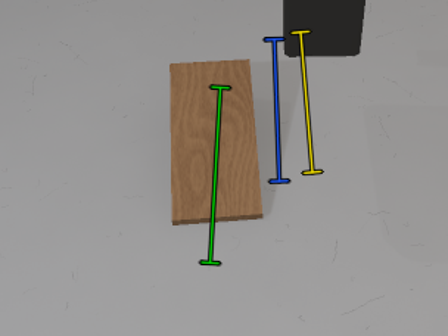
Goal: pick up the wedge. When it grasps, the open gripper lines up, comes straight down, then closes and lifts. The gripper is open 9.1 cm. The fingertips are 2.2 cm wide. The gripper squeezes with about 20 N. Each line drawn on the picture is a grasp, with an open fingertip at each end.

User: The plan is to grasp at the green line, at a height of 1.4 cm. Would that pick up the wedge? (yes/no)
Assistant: no
